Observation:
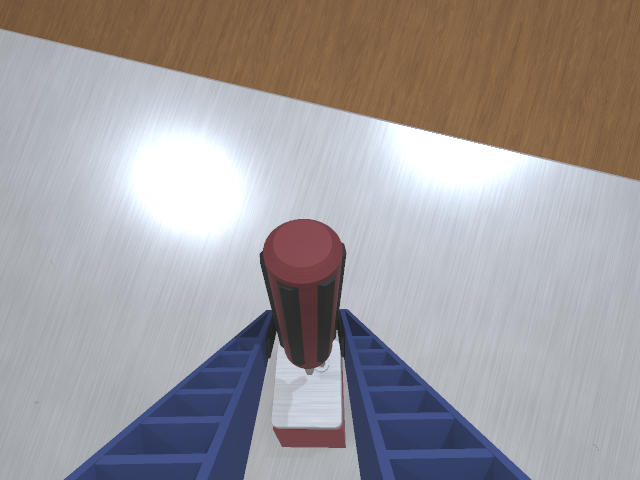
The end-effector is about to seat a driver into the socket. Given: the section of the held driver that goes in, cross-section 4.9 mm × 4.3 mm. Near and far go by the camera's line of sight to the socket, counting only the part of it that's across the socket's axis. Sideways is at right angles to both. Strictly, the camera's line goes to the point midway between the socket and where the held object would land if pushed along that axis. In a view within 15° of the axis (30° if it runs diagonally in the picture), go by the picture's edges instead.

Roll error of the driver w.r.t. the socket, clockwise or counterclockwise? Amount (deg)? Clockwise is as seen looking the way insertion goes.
Counterclockwise, 2 degrees

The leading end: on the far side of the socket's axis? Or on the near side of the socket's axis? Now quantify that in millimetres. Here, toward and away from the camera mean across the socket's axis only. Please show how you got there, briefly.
Leading end at (309, 371), socket at (321, 363)
Gap along the axis ≈ 8.5 mm
Pushed straight in, it lands at (311, 374)
Its miss has a component of 5.6 px to the near side
Scale that way ≈ 1.79 px/mm
Offset = 5.6 / 1.79 = 3.1 mm
=> Near side, 3.1 mm

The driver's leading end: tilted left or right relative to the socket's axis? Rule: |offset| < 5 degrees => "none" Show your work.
Leading end at (309, 371)
50 mm back along its center line: (307, 336)
If it were straight, that would be at (294, 341)
The difference has a component of 14.2 px right
At about 2.4 px/mm, that's 14.2 / 2.4 = 5.9 mm
Its tail end leans asin(5.9 / 50) = 7° that way, so its leading end points left
=> Left
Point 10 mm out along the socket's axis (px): (319, 358)
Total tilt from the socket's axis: 7 degrees
